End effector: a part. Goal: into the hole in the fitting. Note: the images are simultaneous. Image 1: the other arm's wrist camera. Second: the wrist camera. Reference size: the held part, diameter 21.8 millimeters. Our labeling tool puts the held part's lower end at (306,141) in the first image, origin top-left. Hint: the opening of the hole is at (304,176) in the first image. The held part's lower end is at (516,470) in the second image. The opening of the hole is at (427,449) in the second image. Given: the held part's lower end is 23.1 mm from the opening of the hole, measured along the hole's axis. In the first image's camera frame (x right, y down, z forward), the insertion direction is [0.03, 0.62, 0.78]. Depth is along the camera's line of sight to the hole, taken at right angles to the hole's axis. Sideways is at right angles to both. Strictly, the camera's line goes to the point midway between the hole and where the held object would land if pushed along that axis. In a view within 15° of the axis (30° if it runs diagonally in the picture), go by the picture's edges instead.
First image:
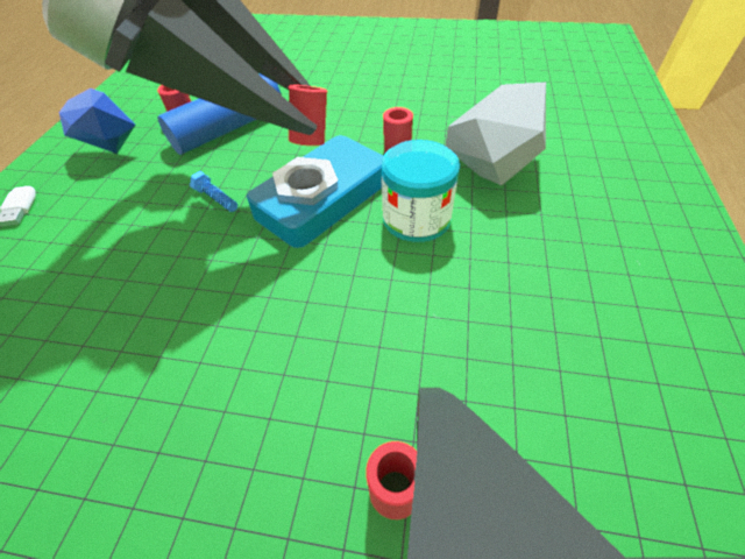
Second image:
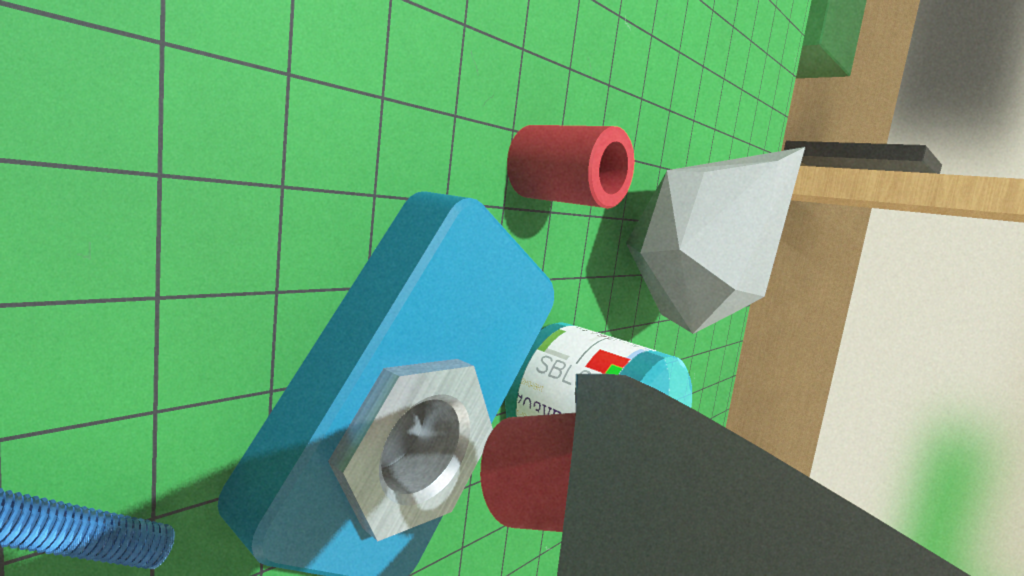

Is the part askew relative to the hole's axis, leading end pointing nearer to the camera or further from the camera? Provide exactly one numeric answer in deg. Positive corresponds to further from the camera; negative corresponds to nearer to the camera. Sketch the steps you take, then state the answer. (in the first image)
If it were straight, the part would be seen about 57° from end-on
It's seen about 78° from end-on
Its back end leans 78 - 57 = 21° further from the camera, so its leading end points nearer to the camera
So: -21
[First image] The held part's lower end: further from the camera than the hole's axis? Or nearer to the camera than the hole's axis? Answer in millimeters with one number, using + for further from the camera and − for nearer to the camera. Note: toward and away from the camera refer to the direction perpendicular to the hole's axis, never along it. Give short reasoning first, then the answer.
The first image: leading end at (306,141), hole at (304,176)
The second image: leading end at (516,470), hole at (427,449)
Let g be the gap along the axis, d the offset away from the first image's camera, and s the offset to the right in the first image
s ≈ 5.3 mm
In the first image it looks 19.7 mm out along the axis: 0.8 g + 0.6 d - 0.01 s = 19.7
In the second image it looks 17.8 mm out along the axis: 0.74 g - 0.57 d + 0.35 s = 17.8
Solving: g = 23.1 mm, d = 2.1 mm
So: 2.1
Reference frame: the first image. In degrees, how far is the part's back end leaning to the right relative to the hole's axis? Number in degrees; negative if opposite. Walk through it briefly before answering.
Leading end at (306,141)
20 mm back along its center line: (307,106)
If it were straight, that would be at (301,110)
The difference has a component of 7.5 px to the right
At about 1.76 px/mm, that's 7.5 / 1.76 = 4.3 mm
Its back end leans asin(4.3 / 20) = 12° that way, so its leading end points to the left
So: 12
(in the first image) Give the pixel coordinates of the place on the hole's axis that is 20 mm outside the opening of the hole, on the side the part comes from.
(299,149)
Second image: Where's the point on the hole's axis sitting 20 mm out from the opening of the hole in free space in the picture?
(489,487)
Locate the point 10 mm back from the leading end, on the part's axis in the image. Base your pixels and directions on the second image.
(555,471)
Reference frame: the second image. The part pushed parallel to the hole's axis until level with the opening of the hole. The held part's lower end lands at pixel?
(443,429)
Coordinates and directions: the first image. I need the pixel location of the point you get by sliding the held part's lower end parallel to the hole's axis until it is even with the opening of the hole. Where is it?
(312,173)
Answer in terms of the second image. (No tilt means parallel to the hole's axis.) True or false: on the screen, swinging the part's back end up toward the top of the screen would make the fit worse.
True
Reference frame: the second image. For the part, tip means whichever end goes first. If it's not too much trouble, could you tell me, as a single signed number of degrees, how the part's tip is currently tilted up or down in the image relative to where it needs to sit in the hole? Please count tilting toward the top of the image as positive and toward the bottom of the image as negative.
-21°
